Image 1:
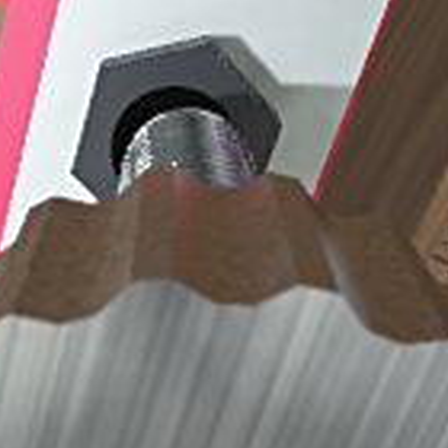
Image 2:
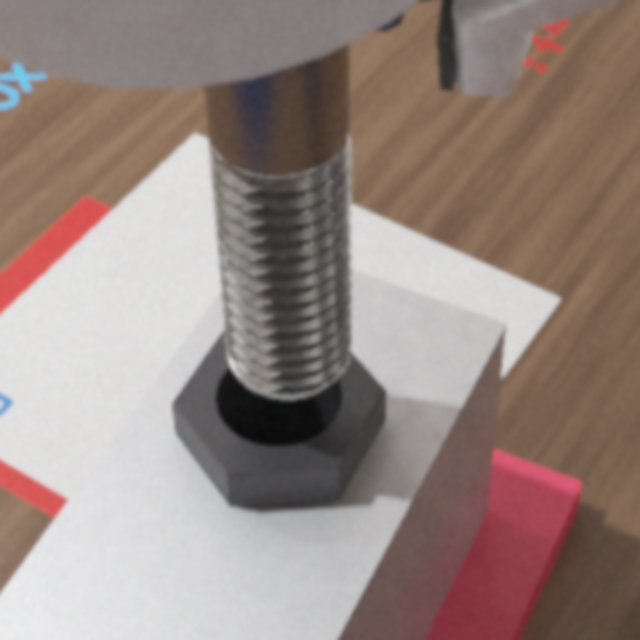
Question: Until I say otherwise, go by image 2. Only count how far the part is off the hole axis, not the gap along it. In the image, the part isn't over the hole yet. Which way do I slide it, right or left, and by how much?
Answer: Left, 2.0 mm
